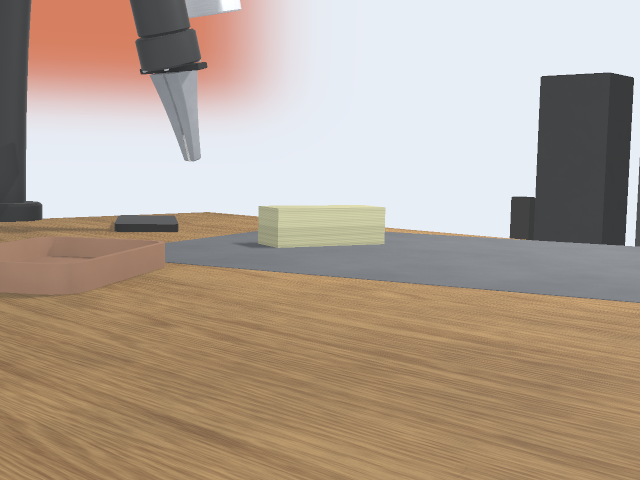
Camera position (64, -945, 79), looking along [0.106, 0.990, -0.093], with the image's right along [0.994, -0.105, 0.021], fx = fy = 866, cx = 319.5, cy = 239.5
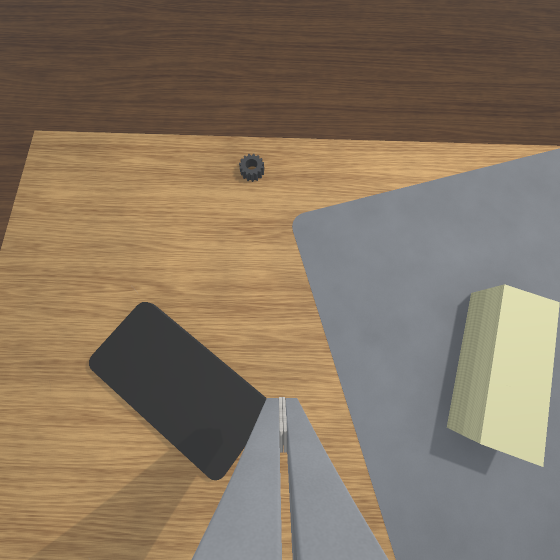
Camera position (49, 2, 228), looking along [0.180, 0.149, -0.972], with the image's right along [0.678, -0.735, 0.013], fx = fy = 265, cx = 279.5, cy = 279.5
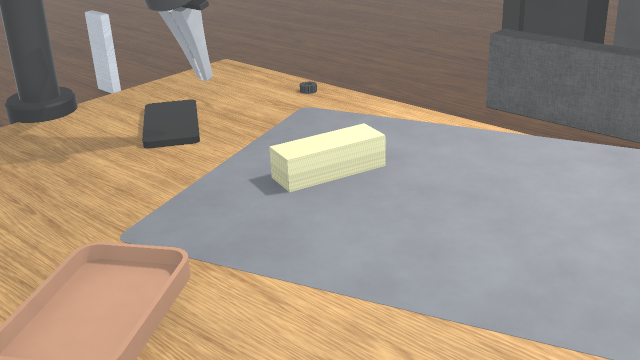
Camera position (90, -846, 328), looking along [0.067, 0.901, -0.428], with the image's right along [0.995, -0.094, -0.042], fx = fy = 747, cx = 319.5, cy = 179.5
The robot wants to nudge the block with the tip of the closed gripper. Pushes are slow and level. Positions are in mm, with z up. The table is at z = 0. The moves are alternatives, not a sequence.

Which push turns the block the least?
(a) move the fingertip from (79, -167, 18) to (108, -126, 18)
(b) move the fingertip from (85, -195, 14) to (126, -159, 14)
(b)

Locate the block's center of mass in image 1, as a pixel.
(322, 225)

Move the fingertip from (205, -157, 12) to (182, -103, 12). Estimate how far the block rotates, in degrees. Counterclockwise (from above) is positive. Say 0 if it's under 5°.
41

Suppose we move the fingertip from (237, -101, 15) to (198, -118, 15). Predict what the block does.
It slides along with almost no turn.

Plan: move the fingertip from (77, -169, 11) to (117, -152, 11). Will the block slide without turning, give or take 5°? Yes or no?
Yes
